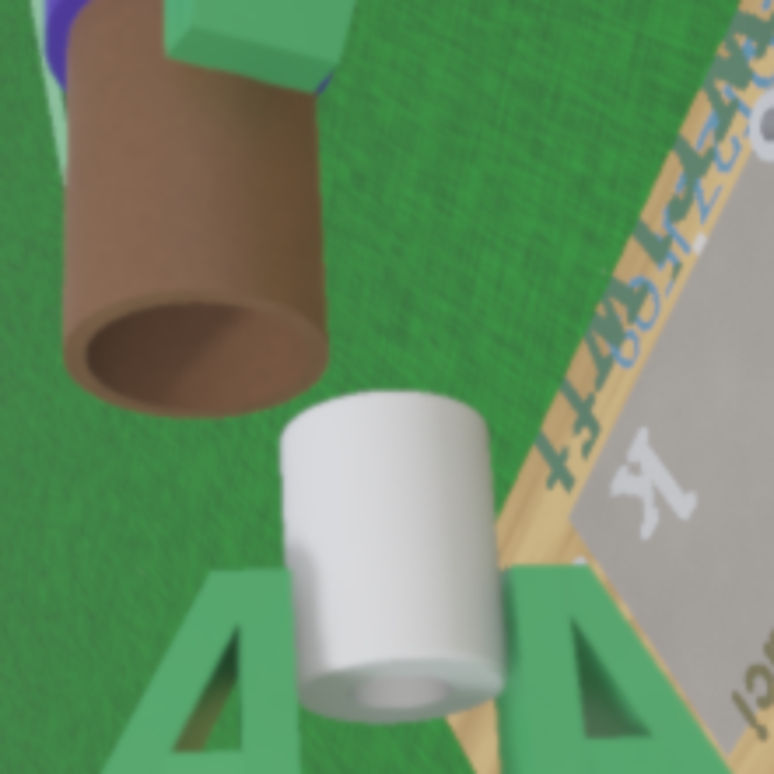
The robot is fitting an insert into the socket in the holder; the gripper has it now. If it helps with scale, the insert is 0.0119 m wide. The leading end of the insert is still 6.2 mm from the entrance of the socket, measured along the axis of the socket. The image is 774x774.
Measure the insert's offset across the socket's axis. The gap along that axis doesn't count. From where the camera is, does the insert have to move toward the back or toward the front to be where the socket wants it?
back

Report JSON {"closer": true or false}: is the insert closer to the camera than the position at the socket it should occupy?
{"closer": true}

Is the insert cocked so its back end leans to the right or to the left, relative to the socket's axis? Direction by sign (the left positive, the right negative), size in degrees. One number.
0

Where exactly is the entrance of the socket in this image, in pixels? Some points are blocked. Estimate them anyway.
(197, 358)

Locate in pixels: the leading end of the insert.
(384, 440)

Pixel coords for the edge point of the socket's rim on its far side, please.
(204, 409)

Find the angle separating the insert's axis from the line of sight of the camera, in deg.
64

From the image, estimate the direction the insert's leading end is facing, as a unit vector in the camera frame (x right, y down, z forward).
[-0.07, -0.92, 0.38]

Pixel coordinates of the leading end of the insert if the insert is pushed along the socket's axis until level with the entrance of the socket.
(378, 346)
